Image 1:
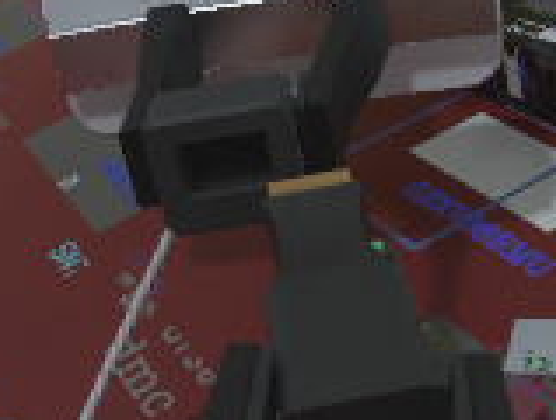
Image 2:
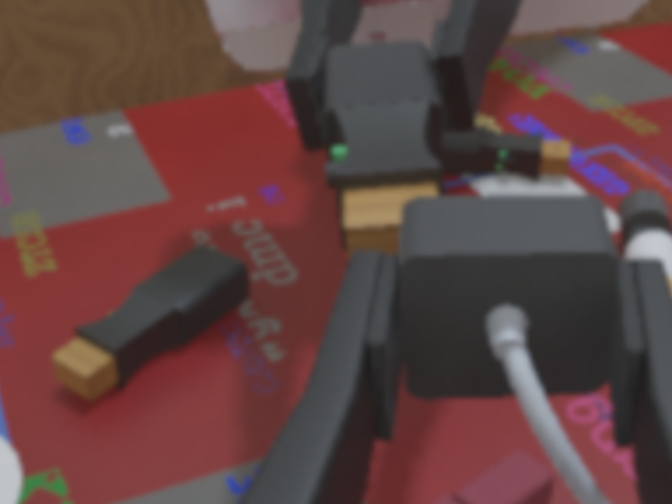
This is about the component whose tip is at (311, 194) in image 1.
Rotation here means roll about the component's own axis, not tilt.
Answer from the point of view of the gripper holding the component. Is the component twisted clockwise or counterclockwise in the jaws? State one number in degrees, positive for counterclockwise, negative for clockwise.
9
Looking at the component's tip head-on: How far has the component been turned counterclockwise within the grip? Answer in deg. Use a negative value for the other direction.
-9
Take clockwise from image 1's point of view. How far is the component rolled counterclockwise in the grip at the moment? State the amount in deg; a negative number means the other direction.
9
